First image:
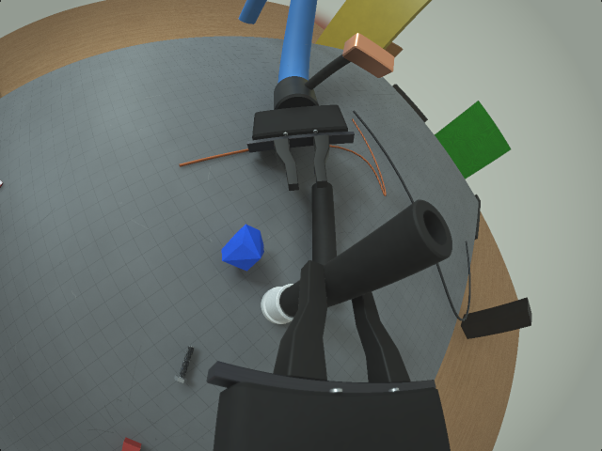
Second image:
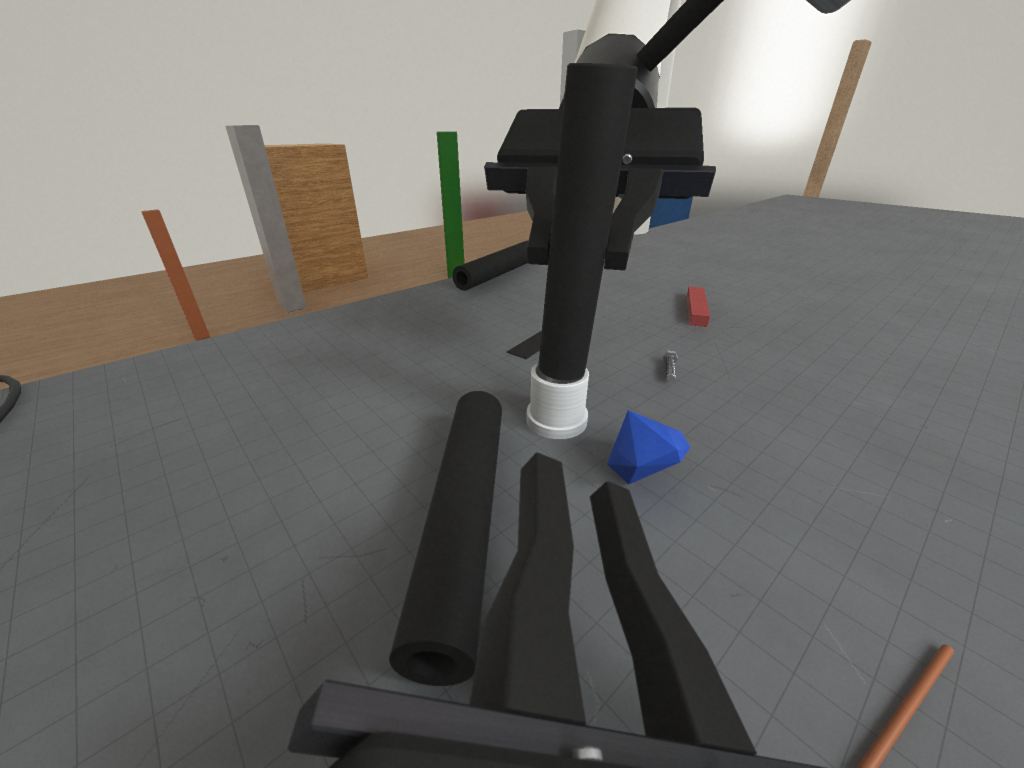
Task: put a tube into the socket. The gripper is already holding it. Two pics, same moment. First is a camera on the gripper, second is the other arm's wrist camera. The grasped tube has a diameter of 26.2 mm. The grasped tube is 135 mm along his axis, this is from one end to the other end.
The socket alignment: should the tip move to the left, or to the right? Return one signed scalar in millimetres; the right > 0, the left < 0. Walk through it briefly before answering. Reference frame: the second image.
Tip at [561, 367], socket at [559, 371]
Gap along the axis ≈ 2.7 mm
Pushed straight in, it lands at [561, 371]
Its miss has a component of 1.6 px to the right
Scale that way ≈ 1.8 px/mm
Offset = 1.6 / 1.8 = 0.9 mm
Answer: -0.9

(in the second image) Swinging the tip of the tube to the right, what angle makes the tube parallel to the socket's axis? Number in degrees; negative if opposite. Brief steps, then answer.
Tip at [561, 367]
50 mm back along its center line: [573, 281]
If it were straight, that would be at [568, 278]
The difference has a component of 5.4 px to the right
At about 2.05 px/mm, that's 5.4 / 2.05 = 2.6 mm
Its rear end leans asin(2.6 / 50) = 3° that way, so its tip points to the left
Answer: 3

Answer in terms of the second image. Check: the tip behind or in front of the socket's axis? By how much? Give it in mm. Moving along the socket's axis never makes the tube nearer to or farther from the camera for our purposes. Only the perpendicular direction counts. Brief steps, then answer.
The second image: tip at [561, 367], socket at [559, 371]
The first image: tip at [294, 301], socket at [294, 302]
Let g be the gap along the axis, d the offset away from the second image's camera, and s the offset to the right in the second image
s ≈ 0.9 mm
In the second image it looks 2.4 mm out along the axis: 0.87 g + 0.49 d = 2.4
In the first image it looks -0.4 mm across the axis (down is positive): 0.93 d - 0.38 s = -0.4
Solving: g = 2.8 mm, d = -0.1 mm
Answer: 0.1 mm in front

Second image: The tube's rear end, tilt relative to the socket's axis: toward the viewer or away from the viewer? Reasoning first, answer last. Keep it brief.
Tip at [561, 367]
50 mm back along its center line: [573, 281]
If it were straight, that would be at [568, 278]
The difference has a component of 2.1 px toward the viewer
At about 0.63 px/mm, that's 2.1 / 0.63 = 3.3 mm
Its rear end leans asin(3.3 / 50) = 4° that way, so its tip points away from the viewer
Answer: Toward
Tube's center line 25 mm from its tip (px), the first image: [308, 295]
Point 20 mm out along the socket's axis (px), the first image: [306, 299]
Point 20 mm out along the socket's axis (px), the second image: [562, 338]
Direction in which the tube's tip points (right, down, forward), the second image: [-0.04, 0.81, 0.58]
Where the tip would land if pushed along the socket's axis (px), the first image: [293, 301]

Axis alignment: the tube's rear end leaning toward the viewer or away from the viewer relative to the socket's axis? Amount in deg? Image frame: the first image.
1° toward

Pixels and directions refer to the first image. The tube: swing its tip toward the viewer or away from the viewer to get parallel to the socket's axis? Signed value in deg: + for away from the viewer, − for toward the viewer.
-1
